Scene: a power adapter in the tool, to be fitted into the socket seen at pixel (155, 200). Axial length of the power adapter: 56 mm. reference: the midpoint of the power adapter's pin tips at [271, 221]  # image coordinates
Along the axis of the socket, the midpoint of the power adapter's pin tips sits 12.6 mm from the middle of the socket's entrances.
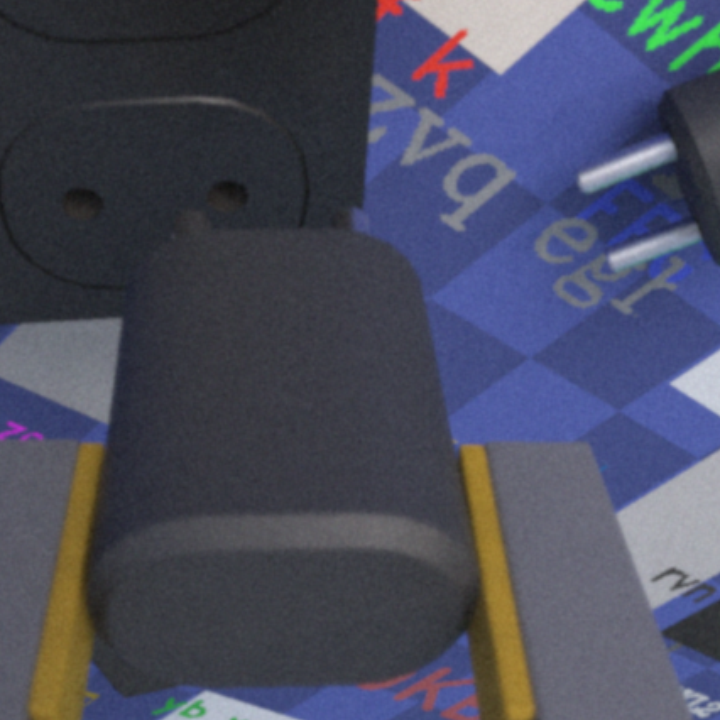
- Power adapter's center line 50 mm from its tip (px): [282, 557]
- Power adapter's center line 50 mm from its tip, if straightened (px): [318, 594]
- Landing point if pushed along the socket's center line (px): [262, 155]
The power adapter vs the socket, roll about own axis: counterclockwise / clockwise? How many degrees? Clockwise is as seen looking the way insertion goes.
0 degrees
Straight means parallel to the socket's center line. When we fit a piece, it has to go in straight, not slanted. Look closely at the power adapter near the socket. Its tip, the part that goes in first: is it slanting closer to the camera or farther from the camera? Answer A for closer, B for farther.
B
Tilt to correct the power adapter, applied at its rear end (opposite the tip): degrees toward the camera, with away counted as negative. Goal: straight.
-7°
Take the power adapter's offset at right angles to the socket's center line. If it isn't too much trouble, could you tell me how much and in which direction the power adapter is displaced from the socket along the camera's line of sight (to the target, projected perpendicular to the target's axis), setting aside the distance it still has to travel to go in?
6.2 mm toward the camera
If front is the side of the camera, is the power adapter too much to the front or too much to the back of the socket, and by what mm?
Too much to the front, 6.2 mm.
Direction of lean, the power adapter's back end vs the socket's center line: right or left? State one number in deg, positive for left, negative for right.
4
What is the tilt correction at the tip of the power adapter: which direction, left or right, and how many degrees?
Left, 4°
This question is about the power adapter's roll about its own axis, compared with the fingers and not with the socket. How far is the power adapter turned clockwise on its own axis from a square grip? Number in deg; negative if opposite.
0
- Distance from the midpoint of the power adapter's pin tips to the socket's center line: 15.6 mm
